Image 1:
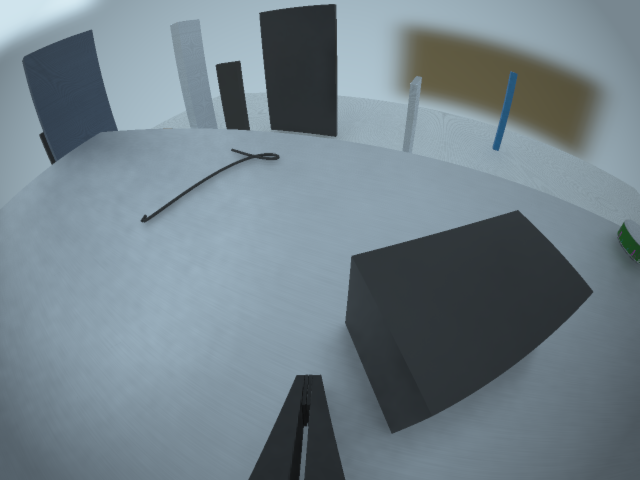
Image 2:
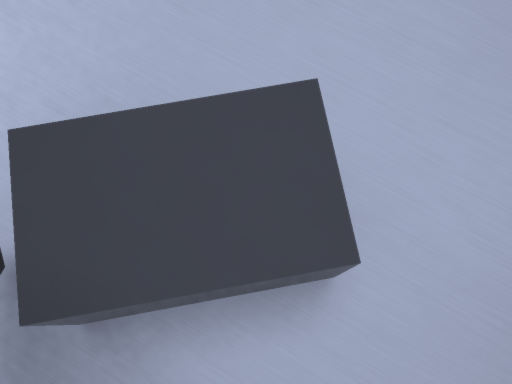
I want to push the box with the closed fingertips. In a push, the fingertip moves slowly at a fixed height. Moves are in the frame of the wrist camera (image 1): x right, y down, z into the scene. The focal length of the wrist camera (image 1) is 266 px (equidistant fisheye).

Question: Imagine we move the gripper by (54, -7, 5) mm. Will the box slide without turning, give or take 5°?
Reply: Yes.
